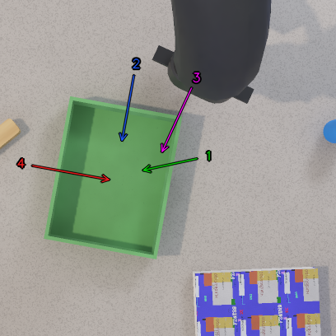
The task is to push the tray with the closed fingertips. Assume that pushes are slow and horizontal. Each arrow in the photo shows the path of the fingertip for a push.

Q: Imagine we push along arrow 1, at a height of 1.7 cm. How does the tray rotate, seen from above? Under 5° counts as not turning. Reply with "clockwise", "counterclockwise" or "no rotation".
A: no rotation
